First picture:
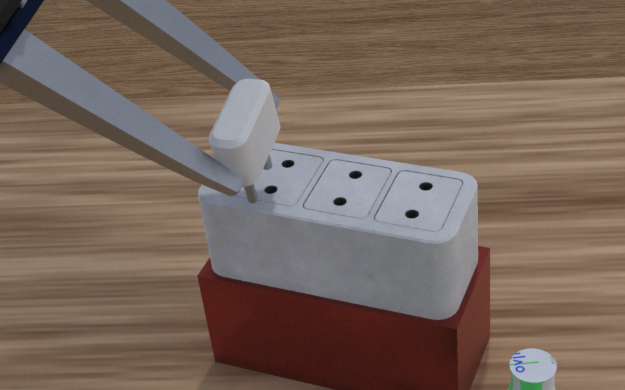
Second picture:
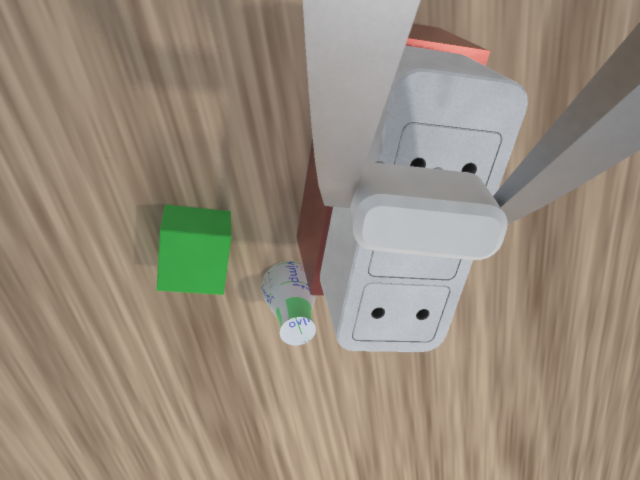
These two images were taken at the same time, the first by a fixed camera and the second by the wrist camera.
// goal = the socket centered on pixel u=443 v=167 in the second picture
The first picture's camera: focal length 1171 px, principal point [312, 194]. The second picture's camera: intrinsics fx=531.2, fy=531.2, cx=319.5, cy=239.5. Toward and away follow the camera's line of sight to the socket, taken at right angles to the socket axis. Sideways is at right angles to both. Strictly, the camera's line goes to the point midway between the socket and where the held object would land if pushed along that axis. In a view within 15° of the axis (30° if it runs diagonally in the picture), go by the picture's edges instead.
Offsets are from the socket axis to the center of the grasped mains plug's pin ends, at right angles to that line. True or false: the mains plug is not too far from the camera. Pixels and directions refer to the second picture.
True
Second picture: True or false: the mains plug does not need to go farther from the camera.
False
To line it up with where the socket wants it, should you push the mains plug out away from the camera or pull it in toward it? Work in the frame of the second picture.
Push out
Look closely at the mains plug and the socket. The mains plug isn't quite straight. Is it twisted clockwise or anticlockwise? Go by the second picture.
anticlockwise
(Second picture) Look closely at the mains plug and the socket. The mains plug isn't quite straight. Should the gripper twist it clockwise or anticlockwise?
clockwise
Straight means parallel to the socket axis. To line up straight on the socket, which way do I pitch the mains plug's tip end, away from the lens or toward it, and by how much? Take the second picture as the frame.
Toward the lens, 8°
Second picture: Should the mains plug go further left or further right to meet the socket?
right
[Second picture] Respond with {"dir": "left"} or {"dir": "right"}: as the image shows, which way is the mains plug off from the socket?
{"dir": "left"}
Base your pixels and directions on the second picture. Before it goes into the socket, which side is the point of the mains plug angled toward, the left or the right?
It's angled toward the right.
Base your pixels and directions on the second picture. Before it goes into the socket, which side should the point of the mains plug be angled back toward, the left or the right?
It should be angled back toward the left.
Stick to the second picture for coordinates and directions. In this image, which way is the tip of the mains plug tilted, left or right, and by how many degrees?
Right, 6 degrees
